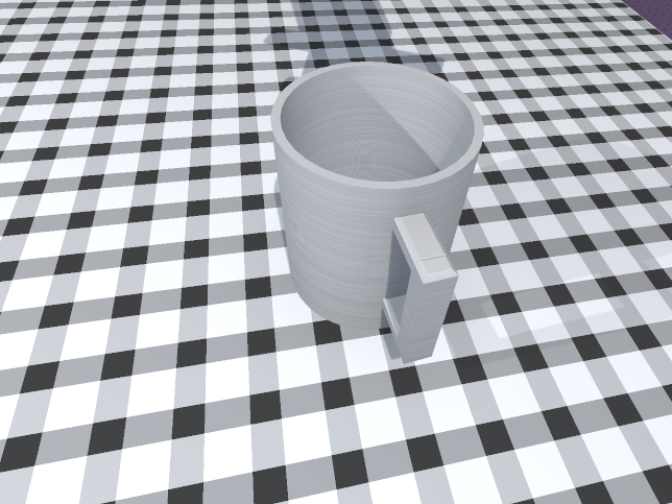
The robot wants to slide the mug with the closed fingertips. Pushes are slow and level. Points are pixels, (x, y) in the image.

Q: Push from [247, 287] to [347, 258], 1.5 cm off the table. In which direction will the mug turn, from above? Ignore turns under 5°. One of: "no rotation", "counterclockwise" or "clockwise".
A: no rotation
